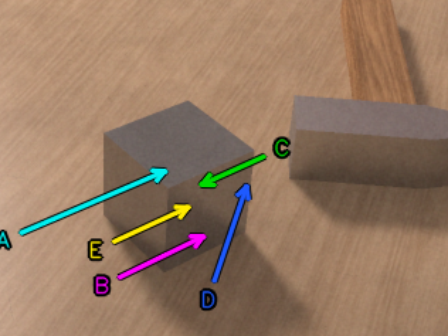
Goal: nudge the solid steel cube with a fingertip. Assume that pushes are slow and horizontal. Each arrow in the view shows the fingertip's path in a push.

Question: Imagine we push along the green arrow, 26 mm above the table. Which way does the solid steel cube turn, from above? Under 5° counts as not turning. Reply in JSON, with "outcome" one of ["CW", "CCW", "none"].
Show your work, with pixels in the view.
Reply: The push goes from (263, 156) to (201, 184).
In the view, it goes mostly left.
The center of mass is at (176, 183).
The push's line passes below the center of mass.
Pushing left, below the center of mass, turns it clockwise.
Answer: {"outcome": "CW"}
